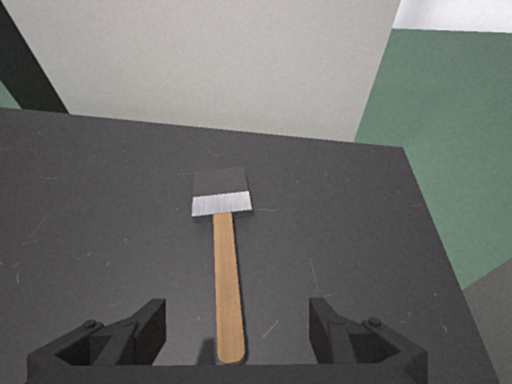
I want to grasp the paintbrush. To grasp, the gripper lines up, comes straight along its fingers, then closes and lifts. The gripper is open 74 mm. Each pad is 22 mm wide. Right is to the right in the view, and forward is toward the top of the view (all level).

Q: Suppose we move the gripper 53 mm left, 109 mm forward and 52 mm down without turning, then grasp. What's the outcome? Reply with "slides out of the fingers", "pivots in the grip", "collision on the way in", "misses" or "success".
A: collision on the way in

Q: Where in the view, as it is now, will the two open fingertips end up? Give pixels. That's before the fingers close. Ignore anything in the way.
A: [156, 217] and [230, 216]

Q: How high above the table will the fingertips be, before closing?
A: 14 mm
